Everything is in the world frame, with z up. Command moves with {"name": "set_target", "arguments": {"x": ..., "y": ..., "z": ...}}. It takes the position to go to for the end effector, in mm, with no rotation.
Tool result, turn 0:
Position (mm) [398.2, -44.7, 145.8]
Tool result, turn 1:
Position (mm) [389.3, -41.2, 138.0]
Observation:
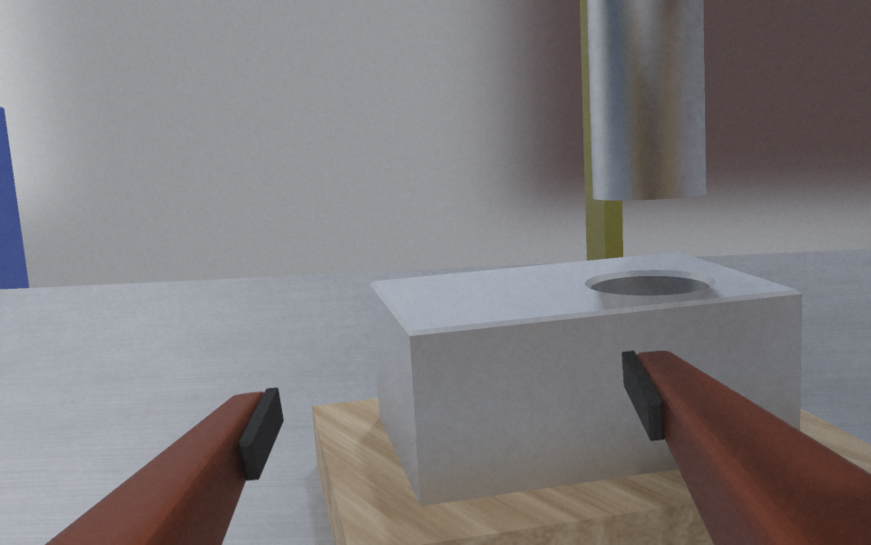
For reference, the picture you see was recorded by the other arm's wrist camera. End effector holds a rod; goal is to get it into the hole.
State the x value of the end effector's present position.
389.3

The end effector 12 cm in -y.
{"name": "set_target", "arguments": {"x": 389.3, "y": -161.2, "z": 138.0}}

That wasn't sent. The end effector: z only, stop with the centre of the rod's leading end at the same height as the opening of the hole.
{"name": "set_target", "arguments": {"x": 389.3, "y": -41.2, "z": 116.6}}
